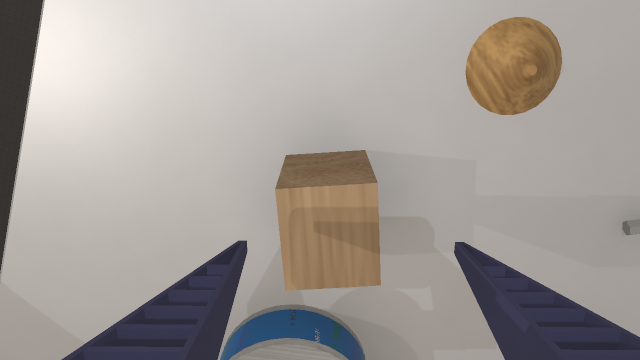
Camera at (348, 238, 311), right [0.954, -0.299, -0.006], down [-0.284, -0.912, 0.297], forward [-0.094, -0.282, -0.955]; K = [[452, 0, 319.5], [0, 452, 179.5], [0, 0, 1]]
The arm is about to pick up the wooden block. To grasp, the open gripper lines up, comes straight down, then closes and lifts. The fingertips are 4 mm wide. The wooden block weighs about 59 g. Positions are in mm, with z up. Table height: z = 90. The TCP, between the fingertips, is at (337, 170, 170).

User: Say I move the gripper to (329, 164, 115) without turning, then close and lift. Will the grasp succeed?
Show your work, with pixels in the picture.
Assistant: Open fingertips: (256, 210) and (408, 211)
Their height above the table: 25 mm
Way in: clear.
The fingers overlap it by 30 mm from their tips.
Width at the pads: 40 mm
Once gripped, the pads press on it head-on.
Weight: about 59 g
Center of mass: (328, 213), 2 mm horizontally from the middle of where it's gripped
The pads can hold that.
Answer: Yes.

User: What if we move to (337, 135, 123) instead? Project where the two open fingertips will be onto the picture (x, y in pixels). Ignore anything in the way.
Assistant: (289, 267) and (442, 268)

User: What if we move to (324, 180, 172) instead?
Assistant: (200, 232) and (412, 233)
